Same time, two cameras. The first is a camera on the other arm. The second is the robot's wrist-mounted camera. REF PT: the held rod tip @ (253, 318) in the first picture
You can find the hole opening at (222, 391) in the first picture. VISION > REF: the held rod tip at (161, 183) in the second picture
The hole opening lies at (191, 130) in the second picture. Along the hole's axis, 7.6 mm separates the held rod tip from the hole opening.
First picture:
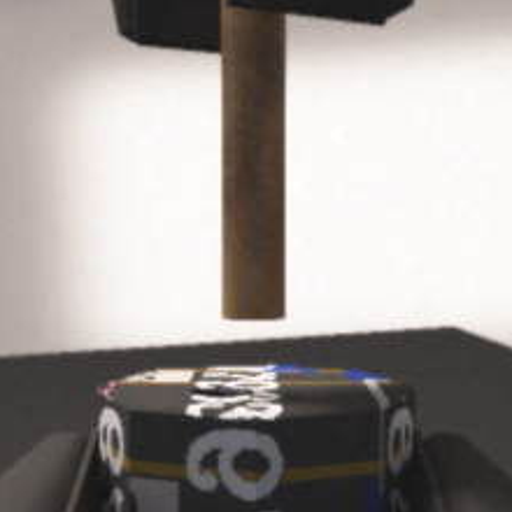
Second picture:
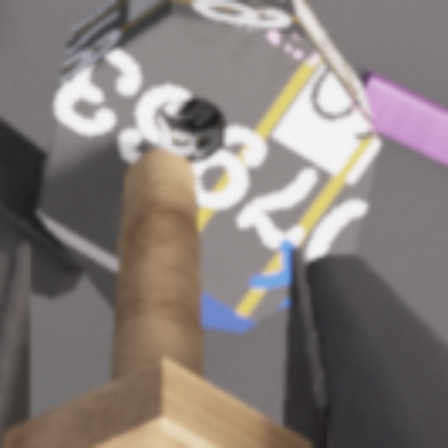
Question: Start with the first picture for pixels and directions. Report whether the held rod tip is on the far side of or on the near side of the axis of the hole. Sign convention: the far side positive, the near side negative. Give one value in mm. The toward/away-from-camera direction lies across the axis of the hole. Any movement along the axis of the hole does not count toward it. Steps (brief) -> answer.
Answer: The first picture: tip at (253, 318), hole at (222, 391)
The second picture: tip at (161, 183), hole at (191, 130)
Let g be the gap along the axis, d the offset away from the first picture's camera, and s the offset to the right in the first picture
s ≈ 3.1 mm
In the first picture it looks 7.2 mm out along the axis: 0.99 g + 0.16 d = 7.2
In the second picture it looks -2.9 mm across the axis (right is positive): 0.83 d - 0.56 s = -2.9
Solving: g = 7.5 mm, d = -1.4 mm
So: -1.4
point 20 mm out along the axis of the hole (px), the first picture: (222, 194)
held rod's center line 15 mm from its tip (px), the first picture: (253, 168)
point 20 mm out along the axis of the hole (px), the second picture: (194, 226)
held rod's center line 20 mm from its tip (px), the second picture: (159, 293)
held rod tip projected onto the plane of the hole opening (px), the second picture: (161, 149)
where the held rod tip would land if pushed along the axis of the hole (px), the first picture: (253, 394)
